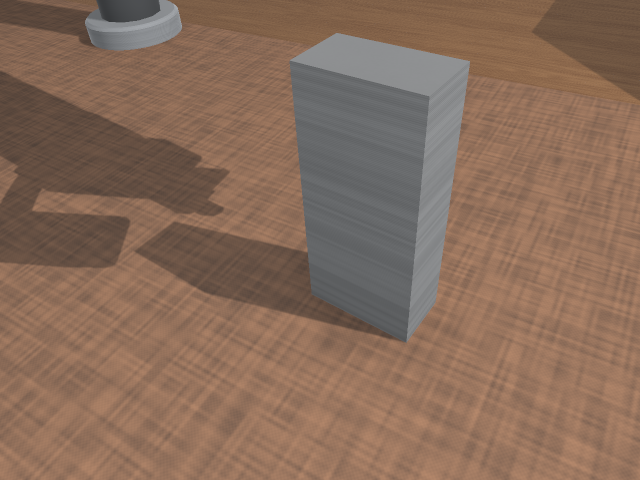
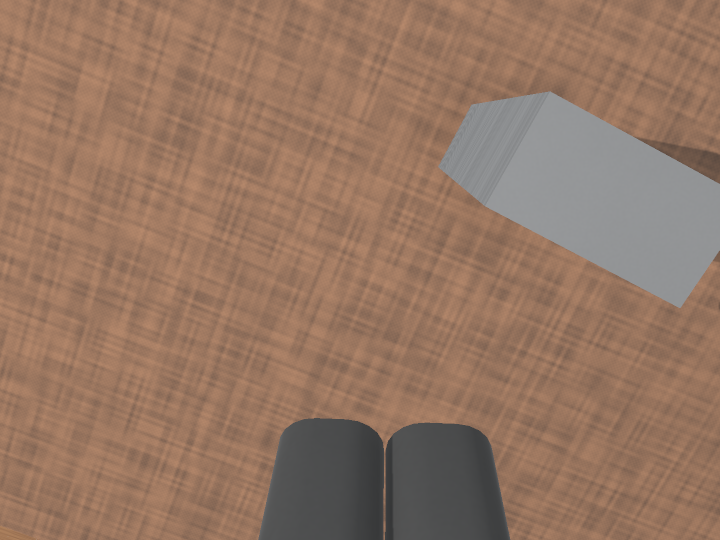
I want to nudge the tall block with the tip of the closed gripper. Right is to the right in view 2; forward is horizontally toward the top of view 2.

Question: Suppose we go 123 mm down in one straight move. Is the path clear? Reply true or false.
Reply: true
